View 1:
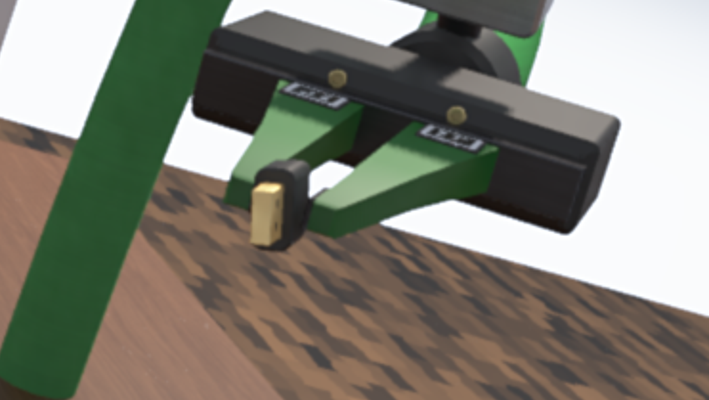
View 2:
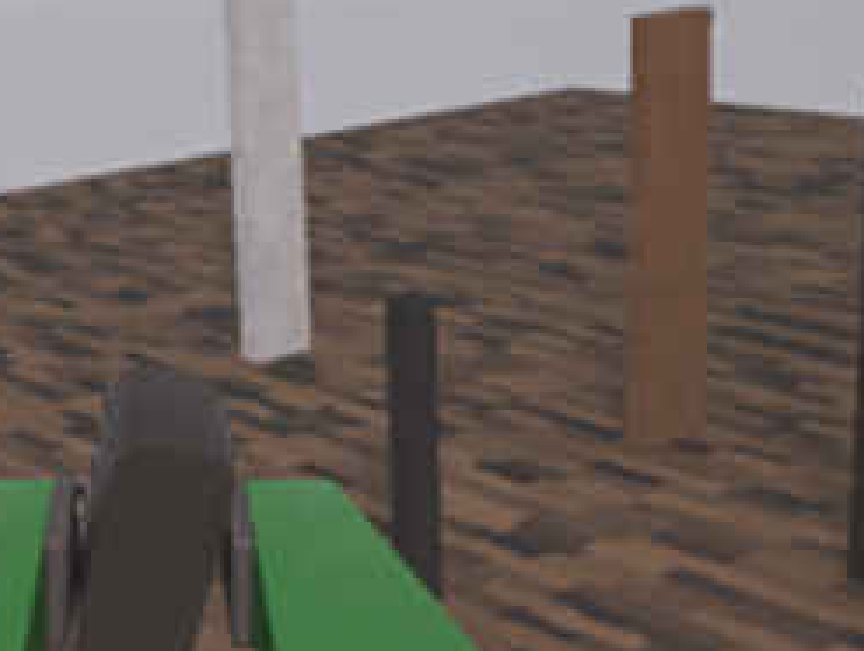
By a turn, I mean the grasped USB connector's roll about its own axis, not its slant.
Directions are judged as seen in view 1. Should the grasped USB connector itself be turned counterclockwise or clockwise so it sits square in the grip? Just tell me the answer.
clockwise

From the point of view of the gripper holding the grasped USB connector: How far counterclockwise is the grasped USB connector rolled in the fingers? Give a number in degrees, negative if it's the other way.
-13

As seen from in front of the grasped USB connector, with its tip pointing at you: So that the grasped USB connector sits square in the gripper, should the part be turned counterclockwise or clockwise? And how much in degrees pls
clockwise, 13 degrees

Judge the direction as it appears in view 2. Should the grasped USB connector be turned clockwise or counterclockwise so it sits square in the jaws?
counterclockwise
